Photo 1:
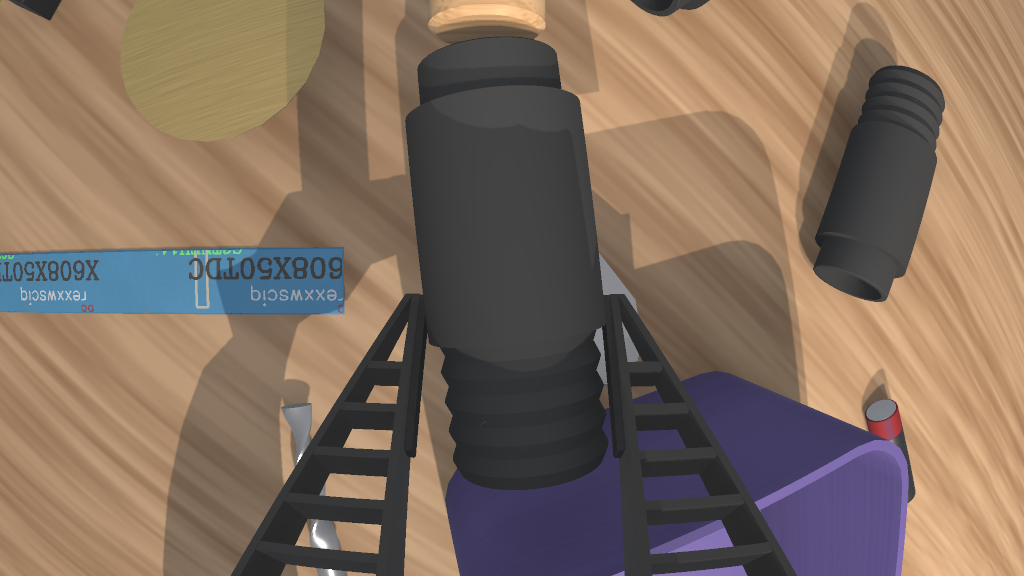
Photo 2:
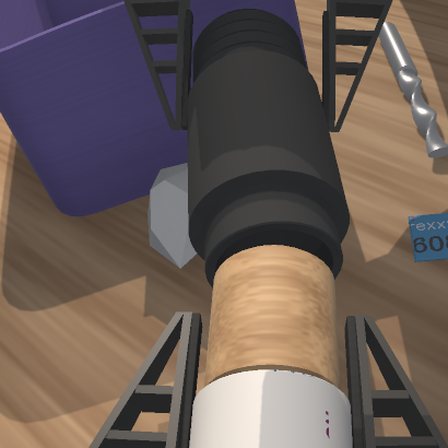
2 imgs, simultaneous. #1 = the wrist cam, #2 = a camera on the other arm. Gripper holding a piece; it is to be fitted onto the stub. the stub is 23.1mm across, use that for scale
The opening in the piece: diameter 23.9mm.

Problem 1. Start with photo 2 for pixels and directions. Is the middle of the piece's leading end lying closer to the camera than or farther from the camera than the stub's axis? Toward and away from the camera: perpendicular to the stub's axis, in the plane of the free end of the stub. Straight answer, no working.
Farther
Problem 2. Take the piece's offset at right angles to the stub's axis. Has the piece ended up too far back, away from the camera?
Yes
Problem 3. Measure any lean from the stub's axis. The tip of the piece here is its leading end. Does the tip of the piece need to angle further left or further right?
Further left
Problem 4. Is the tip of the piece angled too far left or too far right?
Too far right
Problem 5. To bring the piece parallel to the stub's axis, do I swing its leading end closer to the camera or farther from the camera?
Closer
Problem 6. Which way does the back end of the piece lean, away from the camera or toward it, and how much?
Toward the camera, 2.7 degrees.
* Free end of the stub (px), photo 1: (486, 33)
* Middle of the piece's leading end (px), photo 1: (487, 63)
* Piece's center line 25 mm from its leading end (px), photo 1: (500, 184)
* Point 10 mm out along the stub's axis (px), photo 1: (486, 80)
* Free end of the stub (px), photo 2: (274, 280)
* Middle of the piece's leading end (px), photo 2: (274, 268)
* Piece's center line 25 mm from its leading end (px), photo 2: (263, 181)
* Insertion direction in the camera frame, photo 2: [-0.02, 0.81, -0.59]
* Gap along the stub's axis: 5.4 mm
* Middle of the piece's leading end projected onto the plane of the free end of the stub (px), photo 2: (274, 289)
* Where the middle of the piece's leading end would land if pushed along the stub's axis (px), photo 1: (487, 38)
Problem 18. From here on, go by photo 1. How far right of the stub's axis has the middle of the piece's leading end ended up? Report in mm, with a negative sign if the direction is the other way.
0.1
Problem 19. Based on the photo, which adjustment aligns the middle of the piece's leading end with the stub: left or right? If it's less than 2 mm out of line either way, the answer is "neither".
neither
